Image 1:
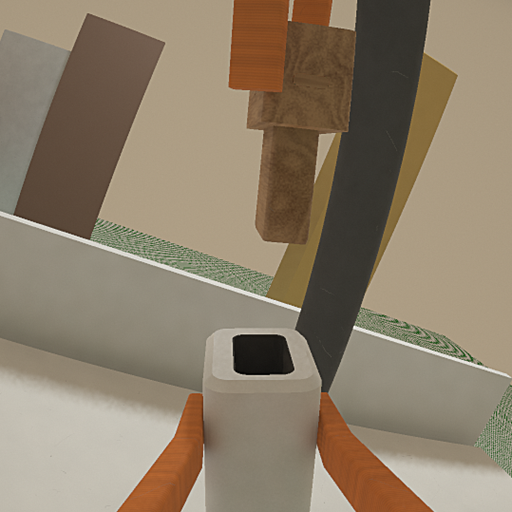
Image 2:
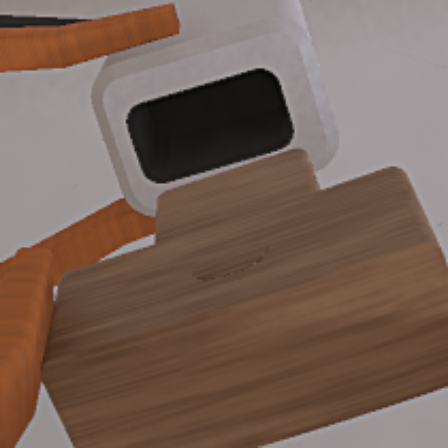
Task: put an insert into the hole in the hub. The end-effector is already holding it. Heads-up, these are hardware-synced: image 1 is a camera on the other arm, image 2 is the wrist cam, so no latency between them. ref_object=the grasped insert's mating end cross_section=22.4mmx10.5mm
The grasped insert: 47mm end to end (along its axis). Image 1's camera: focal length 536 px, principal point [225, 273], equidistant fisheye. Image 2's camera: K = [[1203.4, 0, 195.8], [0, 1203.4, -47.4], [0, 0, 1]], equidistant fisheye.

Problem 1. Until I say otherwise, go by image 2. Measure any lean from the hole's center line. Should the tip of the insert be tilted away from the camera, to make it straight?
Yes
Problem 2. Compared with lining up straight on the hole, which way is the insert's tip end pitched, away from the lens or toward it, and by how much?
Toward the lens, 4°
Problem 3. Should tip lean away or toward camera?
away
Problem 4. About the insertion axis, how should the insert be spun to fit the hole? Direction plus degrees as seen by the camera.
CW 2°
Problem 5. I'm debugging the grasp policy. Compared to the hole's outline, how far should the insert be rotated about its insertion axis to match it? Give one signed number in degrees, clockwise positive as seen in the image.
2°
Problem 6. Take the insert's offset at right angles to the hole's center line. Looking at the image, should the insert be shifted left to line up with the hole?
Yes
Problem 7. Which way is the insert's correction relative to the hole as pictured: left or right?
Left
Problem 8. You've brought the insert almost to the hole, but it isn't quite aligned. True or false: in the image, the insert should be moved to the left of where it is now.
True
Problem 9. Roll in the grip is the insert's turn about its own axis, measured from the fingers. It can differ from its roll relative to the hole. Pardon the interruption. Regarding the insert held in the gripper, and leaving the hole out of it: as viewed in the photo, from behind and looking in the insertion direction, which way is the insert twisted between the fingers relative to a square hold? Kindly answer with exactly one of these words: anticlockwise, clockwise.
anticlockwise
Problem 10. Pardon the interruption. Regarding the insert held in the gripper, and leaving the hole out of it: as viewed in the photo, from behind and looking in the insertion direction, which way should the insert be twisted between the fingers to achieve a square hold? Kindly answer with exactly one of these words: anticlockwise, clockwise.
clockwise
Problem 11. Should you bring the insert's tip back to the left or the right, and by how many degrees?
The right, 3°
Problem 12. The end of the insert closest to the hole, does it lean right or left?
It leans left.
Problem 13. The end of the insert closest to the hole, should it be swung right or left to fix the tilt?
It should be swung right.
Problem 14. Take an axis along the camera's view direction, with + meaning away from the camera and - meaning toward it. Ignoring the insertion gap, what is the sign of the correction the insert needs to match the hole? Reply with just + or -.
-
